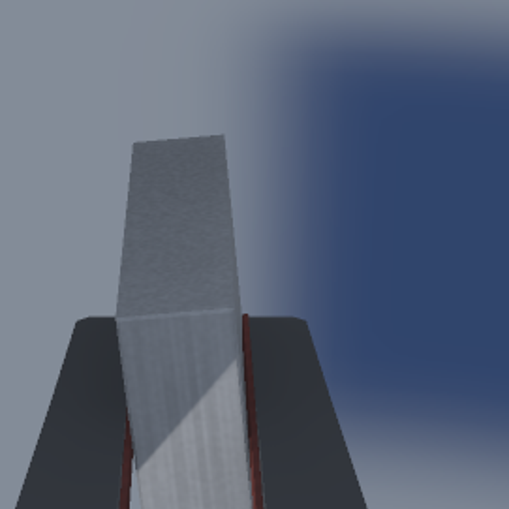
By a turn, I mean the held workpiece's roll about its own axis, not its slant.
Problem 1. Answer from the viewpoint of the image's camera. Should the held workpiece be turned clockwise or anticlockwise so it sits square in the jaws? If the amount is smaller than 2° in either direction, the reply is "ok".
clockwise

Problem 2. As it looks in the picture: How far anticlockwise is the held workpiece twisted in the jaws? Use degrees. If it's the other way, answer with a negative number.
6
